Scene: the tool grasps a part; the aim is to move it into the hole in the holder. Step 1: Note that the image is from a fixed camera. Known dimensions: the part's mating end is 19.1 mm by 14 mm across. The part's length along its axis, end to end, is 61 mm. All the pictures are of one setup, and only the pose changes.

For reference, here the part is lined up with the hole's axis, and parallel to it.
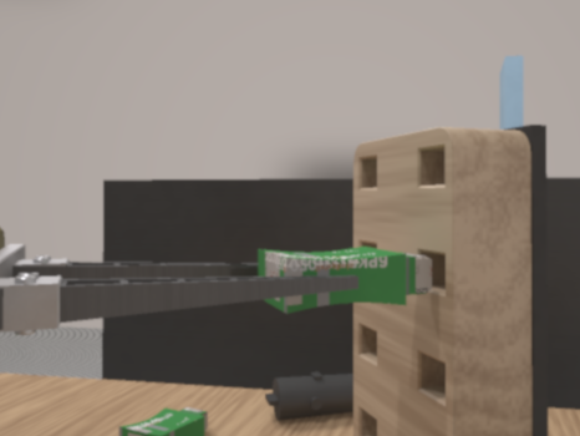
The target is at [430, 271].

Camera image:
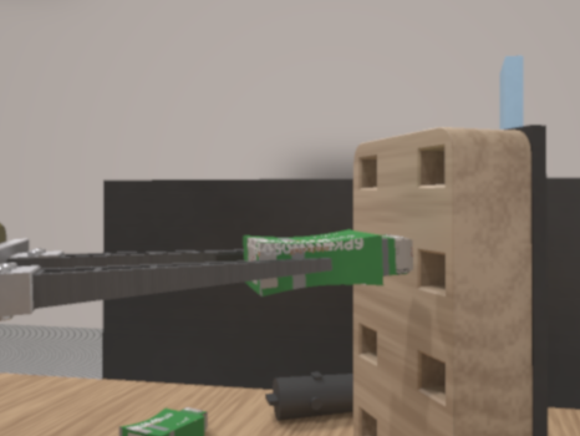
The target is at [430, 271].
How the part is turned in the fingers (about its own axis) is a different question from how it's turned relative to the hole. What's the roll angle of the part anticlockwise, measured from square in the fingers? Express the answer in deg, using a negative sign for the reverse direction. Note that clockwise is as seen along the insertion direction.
0
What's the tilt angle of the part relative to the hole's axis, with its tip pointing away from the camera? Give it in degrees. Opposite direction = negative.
-5
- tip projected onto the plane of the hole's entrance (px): [425, 252]

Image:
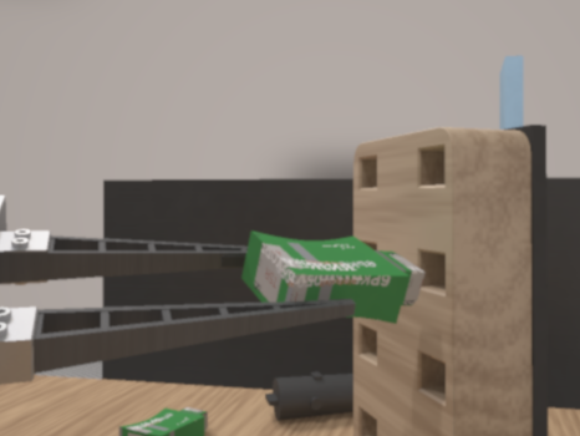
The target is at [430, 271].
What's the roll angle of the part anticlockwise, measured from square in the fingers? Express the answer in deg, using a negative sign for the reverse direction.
1
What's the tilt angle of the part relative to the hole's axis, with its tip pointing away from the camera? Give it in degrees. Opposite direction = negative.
11
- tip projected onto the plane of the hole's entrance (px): [432, 276]

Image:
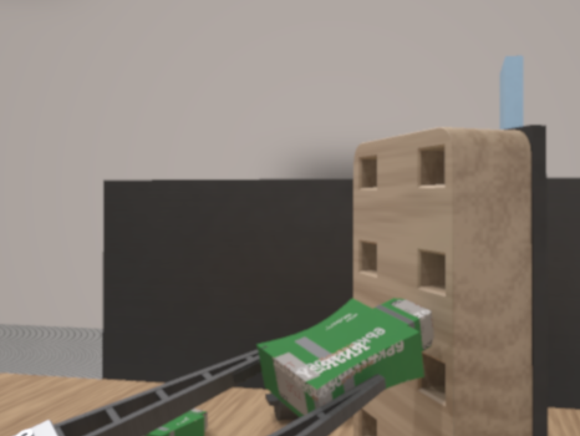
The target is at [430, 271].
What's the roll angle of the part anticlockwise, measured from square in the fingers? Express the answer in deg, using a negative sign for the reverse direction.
0
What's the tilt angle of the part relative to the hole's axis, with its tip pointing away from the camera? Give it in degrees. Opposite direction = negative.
9
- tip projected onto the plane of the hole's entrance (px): [431, 316]
